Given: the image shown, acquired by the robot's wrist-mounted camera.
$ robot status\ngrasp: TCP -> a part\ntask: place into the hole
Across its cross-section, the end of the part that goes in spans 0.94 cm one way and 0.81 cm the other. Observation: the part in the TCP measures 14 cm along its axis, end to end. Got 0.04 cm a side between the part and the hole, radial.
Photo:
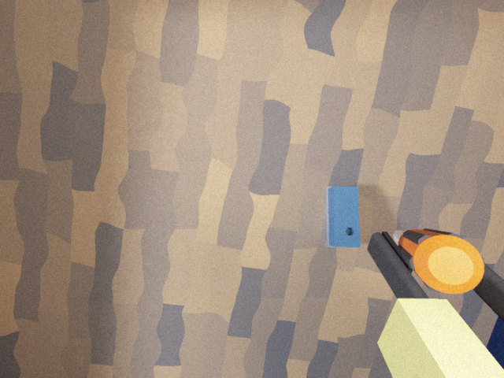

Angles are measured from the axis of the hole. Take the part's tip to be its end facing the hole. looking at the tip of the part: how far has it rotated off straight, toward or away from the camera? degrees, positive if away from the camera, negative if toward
+27°
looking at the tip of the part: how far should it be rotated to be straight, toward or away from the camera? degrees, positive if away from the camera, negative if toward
-27°
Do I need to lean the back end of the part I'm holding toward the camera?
No.
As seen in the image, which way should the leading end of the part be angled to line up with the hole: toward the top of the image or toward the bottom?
bottom
